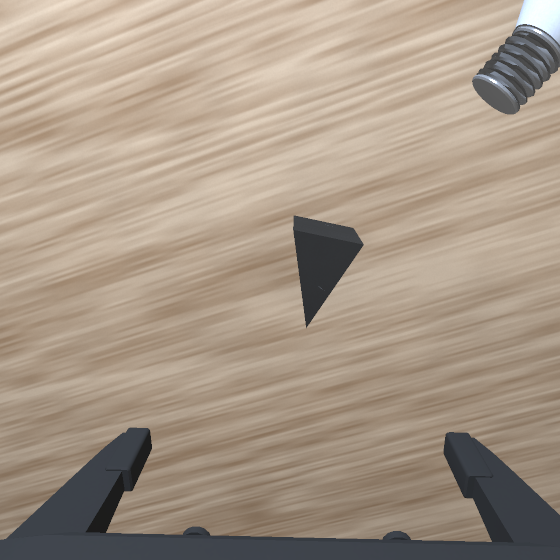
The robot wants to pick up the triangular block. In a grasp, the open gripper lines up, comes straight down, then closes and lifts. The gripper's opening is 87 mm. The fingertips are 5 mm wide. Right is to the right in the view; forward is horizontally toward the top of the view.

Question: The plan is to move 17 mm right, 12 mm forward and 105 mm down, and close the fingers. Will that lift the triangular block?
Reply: Yes.

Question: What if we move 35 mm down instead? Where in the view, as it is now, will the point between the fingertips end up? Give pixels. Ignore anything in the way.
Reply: [296, 379]
